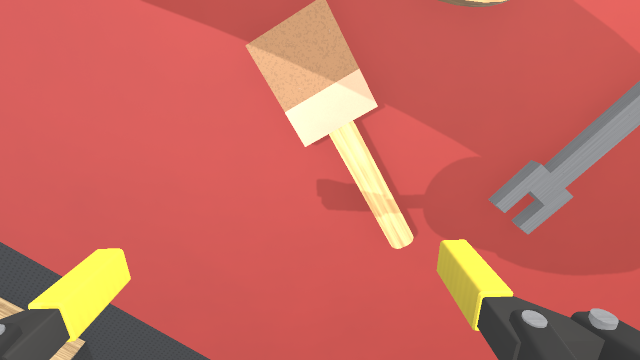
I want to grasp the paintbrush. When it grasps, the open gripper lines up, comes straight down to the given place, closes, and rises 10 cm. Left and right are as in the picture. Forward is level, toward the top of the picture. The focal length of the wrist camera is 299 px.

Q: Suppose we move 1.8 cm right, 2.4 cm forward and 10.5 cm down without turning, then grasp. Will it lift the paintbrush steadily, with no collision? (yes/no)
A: no
